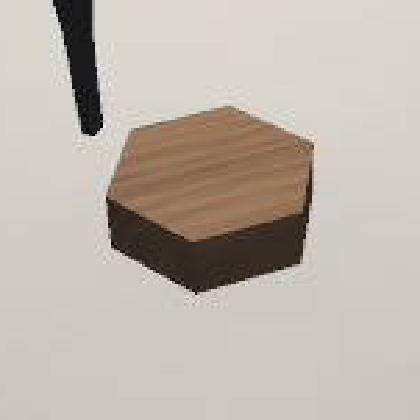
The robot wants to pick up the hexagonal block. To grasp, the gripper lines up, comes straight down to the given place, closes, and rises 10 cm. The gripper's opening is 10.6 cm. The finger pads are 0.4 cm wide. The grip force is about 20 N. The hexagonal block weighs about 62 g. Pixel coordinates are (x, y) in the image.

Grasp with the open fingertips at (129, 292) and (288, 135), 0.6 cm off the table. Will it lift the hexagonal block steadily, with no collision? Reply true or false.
true
